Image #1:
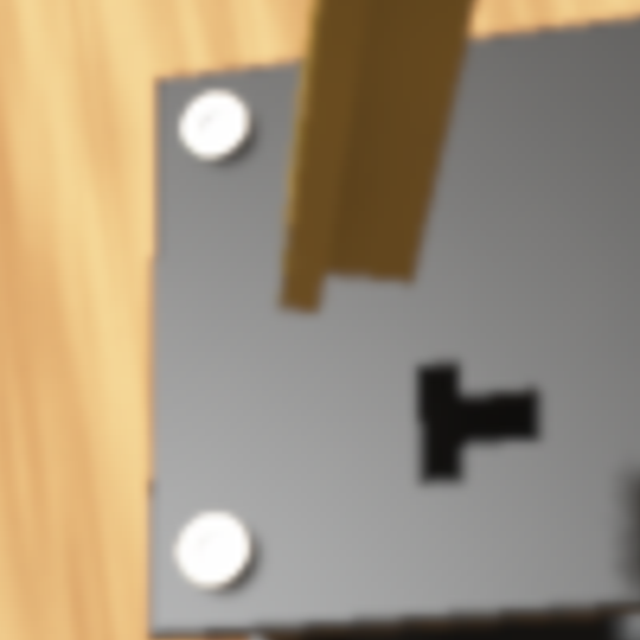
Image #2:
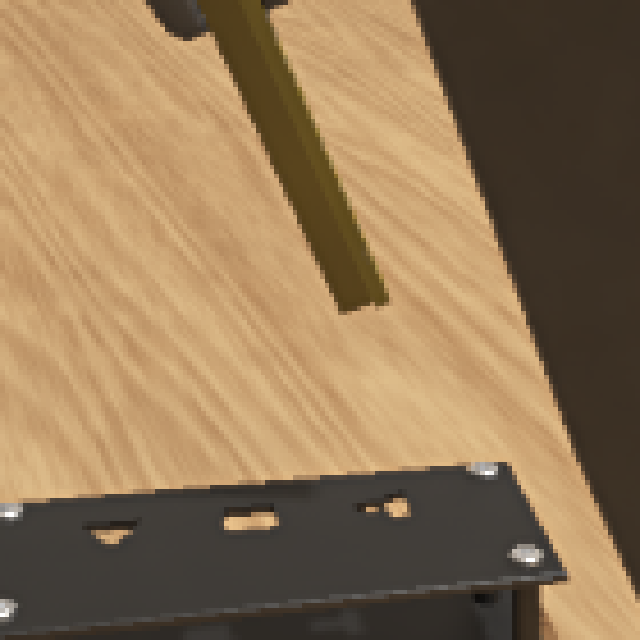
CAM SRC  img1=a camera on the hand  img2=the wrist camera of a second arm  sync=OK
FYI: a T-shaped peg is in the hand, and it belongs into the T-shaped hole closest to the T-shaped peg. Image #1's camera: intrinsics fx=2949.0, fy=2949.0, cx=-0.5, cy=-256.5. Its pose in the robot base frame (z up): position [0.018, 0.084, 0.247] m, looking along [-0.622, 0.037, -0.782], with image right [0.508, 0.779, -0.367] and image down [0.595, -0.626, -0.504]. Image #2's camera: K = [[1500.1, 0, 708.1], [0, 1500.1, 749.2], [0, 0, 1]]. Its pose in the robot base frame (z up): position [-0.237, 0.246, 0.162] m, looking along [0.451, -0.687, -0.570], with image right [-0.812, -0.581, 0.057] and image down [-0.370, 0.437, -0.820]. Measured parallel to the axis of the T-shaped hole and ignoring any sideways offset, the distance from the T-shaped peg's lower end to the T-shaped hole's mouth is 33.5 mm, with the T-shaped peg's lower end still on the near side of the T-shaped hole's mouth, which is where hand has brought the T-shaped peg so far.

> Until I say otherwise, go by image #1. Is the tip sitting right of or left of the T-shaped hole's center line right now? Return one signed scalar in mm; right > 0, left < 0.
0
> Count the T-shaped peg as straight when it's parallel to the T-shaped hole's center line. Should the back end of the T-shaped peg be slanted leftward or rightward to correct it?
It should be slanted leftward.
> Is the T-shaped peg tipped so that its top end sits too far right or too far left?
right
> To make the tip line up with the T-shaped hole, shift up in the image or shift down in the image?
up
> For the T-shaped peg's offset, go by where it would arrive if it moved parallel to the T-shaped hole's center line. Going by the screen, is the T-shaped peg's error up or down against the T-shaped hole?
The error is down on the screen.
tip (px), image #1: (348, 256)
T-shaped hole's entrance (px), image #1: (478, 418)
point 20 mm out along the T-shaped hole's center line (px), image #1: (404, 318)
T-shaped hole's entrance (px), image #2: (381, 505)
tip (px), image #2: (364, 304)
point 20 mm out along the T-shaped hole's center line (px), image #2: (372, 390)
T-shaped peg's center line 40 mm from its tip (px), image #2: (245, 37)
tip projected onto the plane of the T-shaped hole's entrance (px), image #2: (379, 502)
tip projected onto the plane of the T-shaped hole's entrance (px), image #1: (480, 433)
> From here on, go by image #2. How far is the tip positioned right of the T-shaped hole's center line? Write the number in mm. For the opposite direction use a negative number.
0
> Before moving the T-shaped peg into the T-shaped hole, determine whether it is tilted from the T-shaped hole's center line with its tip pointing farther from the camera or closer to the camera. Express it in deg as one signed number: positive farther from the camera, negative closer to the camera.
2
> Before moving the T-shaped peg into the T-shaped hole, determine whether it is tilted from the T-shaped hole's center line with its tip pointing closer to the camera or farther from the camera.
farther
